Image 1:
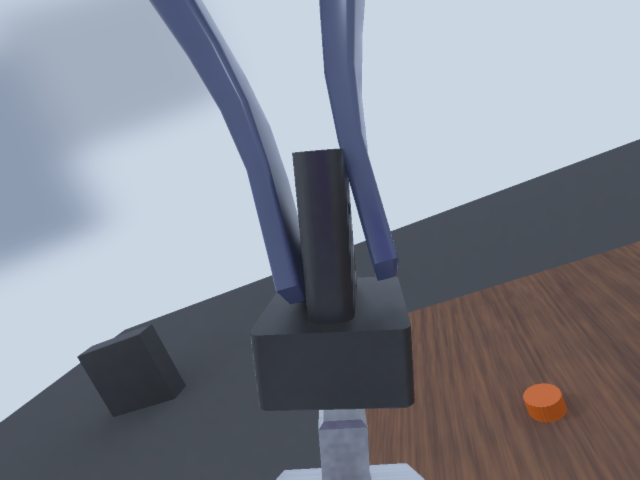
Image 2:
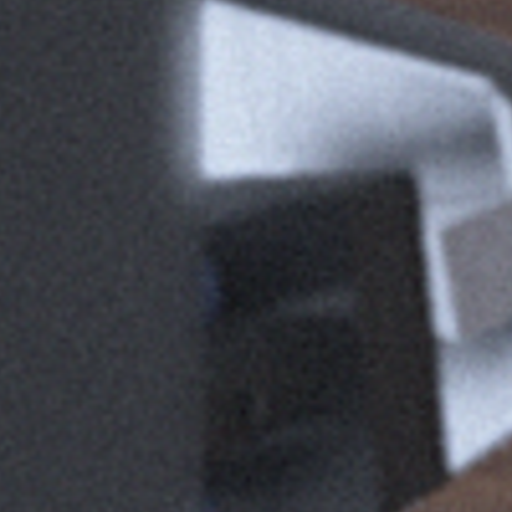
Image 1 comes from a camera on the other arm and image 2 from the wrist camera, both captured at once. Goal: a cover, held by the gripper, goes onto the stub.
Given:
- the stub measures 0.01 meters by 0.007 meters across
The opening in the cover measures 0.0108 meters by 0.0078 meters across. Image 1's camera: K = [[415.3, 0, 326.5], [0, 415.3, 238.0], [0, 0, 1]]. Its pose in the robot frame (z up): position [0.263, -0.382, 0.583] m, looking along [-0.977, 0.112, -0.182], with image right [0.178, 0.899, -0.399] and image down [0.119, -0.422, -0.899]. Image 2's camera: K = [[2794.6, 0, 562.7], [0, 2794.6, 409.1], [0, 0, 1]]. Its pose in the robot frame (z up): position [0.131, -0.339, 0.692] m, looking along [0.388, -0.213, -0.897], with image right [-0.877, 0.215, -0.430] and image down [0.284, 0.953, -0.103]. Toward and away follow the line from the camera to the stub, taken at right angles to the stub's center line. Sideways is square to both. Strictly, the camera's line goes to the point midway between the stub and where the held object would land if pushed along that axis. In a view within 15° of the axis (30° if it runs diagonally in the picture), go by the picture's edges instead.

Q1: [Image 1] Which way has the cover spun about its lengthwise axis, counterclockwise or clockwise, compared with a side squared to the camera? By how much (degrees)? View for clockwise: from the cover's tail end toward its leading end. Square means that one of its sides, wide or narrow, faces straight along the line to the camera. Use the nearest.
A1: clockwise, 5.8°
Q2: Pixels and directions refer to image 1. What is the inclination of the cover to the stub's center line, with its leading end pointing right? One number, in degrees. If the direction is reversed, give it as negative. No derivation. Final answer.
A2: 1.2
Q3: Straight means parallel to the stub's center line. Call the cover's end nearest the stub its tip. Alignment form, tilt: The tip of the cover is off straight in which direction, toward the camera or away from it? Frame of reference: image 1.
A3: The tip is off straight by 1.6° toward the camera.
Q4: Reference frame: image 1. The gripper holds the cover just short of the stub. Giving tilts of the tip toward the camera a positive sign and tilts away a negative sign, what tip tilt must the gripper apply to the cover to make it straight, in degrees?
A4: -1.6°
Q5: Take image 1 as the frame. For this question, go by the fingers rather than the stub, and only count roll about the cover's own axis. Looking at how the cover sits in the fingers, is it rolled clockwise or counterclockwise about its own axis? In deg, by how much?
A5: counterclockwise, 0.6°
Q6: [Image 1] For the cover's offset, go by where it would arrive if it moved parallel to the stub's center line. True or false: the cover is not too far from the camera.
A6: True
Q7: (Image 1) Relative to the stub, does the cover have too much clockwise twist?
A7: Yes.
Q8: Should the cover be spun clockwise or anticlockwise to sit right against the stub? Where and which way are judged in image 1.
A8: anticlockwise
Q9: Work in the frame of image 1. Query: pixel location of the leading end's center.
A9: (340, 366)
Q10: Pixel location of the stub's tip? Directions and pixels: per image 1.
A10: (341, 402)
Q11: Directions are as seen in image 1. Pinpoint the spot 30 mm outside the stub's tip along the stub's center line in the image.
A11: (329, 208)
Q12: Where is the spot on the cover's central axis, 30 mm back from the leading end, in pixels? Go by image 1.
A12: (322, 152)
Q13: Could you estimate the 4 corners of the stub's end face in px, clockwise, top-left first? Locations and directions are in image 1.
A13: (323, 388), (356, 386), (361, 419), (323, 421)
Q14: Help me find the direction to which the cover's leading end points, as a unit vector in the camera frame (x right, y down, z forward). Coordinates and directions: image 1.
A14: [0.08, 0.98, 0.18]
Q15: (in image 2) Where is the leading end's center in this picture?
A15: (268, 334)
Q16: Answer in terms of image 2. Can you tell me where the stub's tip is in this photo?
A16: (368, 299)
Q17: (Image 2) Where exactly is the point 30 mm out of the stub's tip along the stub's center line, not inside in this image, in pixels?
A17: (96, 421)
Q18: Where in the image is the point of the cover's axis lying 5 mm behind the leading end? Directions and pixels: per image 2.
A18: (227, 352)
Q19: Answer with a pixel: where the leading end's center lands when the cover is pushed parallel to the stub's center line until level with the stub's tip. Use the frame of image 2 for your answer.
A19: (330, 307)
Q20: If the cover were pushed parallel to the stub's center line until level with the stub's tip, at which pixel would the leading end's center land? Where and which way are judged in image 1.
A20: (343, 413)
